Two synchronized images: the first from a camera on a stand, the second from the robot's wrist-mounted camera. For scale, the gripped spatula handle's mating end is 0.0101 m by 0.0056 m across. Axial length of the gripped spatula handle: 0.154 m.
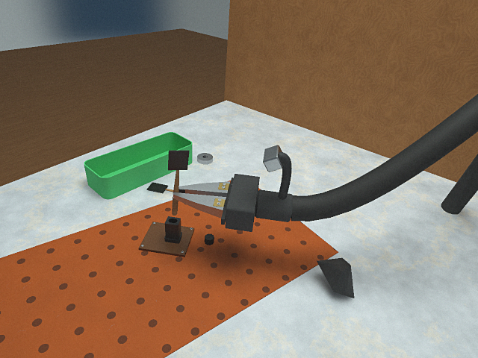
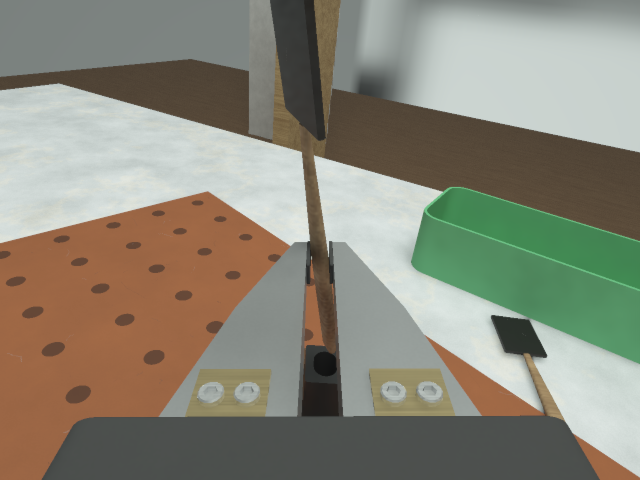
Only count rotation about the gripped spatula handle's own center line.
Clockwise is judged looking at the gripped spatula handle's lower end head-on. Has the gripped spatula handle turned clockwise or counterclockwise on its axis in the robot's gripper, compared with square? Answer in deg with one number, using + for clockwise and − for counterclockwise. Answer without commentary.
22
